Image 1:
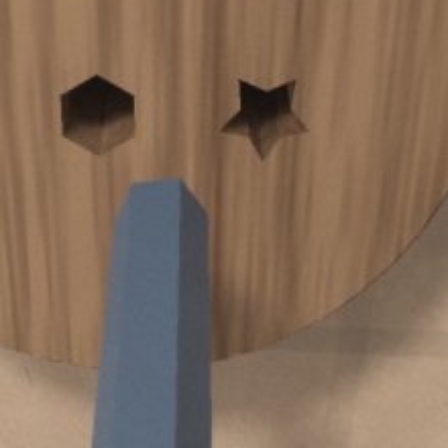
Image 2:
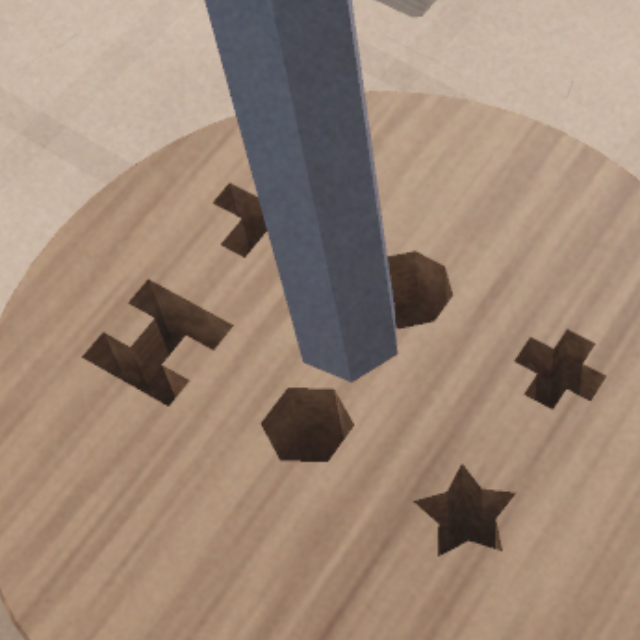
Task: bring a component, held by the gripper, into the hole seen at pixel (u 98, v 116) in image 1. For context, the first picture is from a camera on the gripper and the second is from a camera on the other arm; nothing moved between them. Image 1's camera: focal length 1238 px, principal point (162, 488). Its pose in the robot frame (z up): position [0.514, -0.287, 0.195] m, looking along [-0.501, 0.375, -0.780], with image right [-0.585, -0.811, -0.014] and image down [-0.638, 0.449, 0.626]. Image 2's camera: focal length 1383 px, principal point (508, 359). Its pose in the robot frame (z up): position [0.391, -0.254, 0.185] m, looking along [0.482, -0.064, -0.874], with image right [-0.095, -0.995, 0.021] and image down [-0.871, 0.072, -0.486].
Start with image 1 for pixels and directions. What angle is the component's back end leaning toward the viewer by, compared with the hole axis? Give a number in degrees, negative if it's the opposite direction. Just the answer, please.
-1
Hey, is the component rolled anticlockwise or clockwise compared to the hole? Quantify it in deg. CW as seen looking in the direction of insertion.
Clockwise, 24 deg
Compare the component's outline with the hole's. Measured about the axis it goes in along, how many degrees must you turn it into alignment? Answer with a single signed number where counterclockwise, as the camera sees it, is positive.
+24 degrees
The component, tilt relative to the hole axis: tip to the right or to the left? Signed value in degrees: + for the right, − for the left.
0
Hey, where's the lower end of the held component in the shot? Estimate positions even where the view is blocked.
(161, 215)
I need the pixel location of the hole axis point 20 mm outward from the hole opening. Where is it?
(89, 180)
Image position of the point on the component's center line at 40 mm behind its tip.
(152, 424)
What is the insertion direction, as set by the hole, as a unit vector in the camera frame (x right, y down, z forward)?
[0.01, -0.63, 0.78]
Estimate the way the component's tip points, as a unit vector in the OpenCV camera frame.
[0.02, -0.64, 0.76]
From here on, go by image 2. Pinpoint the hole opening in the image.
(307, 424)
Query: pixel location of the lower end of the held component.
(349, 337)
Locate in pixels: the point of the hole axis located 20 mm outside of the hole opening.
(288, 342)
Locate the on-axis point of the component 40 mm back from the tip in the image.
(298, 81)
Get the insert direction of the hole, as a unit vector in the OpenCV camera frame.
[-0.02, 0.49, 0.87]
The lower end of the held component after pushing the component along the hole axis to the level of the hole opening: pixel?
(369, 459)
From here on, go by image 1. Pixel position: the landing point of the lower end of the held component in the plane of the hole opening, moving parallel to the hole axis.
(164, 117)
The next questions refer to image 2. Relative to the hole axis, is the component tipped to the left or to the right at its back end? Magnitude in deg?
Left, 1 deg
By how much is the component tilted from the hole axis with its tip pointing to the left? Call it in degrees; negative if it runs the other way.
-1
